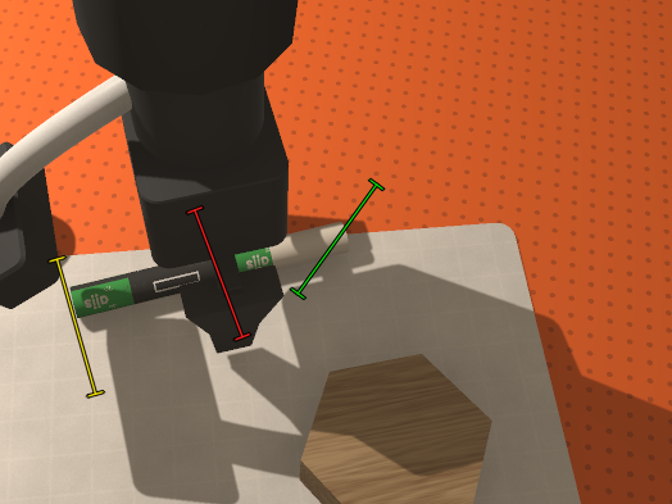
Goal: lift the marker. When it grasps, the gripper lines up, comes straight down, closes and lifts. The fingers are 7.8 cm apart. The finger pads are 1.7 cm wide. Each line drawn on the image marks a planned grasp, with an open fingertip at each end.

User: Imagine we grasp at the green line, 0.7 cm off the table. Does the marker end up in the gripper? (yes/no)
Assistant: no
